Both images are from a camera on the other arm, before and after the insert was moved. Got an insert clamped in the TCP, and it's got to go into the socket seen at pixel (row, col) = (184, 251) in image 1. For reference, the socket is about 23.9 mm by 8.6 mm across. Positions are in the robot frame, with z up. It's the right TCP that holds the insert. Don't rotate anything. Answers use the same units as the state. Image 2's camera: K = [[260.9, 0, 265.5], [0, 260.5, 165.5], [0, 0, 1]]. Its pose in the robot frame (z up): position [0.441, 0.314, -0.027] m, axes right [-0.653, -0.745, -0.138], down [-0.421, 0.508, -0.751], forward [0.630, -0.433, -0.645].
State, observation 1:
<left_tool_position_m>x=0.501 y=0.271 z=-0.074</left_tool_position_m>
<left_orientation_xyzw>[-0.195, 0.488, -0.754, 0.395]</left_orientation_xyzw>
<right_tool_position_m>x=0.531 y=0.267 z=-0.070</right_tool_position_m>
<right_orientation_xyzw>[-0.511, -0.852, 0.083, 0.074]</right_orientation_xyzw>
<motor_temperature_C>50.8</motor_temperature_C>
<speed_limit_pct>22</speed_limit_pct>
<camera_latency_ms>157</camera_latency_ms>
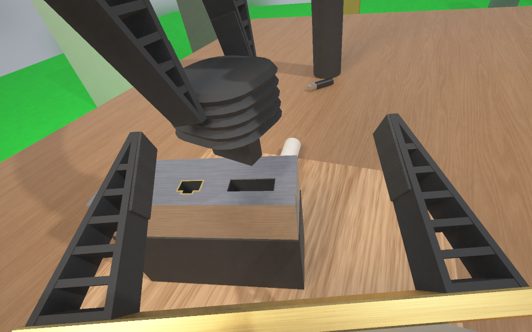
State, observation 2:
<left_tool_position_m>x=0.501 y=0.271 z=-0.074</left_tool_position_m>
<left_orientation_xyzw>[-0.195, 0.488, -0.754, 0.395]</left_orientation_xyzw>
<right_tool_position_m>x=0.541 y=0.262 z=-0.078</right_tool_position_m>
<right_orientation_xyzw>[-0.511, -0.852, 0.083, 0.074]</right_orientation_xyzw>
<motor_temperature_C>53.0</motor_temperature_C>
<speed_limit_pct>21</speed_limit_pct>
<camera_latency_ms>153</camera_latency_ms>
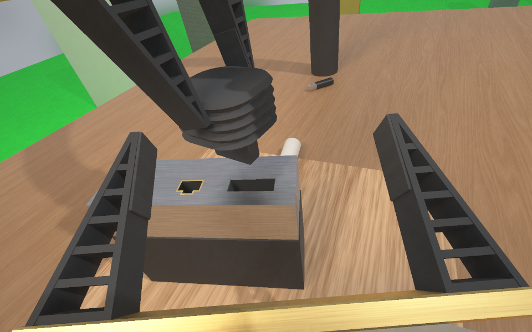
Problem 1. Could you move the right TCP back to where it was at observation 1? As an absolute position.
x=0.531 y=0.267 z=-0.070
